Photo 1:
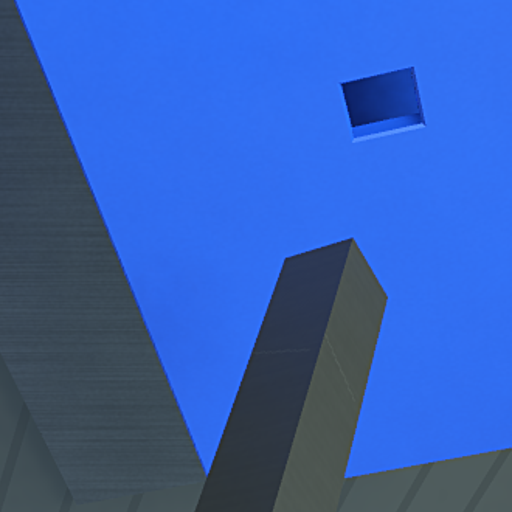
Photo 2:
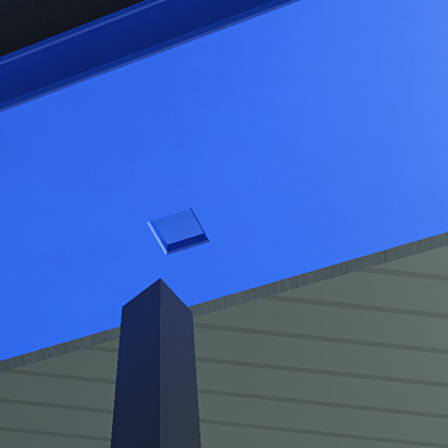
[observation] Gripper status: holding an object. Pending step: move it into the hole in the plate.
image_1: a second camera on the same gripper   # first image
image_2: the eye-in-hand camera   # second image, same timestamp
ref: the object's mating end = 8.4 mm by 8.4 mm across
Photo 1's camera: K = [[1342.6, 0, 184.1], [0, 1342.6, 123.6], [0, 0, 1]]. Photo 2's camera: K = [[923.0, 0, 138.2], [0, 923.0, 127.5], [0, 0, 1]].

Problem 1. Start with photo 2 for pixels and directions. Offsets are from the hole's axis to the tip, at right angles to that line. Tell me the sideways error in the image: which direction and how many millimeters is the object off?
Left, 3.4 mm
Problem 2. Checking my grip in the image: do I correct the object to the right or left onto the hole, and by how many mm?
Right, 3.4 mm
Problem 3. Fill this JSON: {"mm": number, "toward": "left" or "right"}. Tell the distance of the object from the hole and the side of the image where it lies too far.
{"mm": 3.4, "toward": "left"}
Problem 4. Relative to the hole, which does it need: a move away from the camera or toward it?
away
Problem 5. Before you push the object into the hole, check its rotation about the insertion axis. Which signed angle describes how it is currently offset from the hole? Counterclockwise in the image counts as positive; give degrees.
+16°
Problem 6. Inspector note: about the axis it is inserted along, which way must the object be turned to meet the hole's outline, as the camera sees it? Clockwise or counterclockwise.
clockwise
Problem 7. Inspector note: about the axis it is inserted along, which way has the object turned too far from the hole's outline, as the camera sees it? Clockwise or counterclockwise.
counterclockwise
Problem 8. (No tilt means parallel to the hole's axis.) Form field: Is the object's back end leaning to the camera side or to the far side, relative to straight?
The back end leans 17° to the camera side.
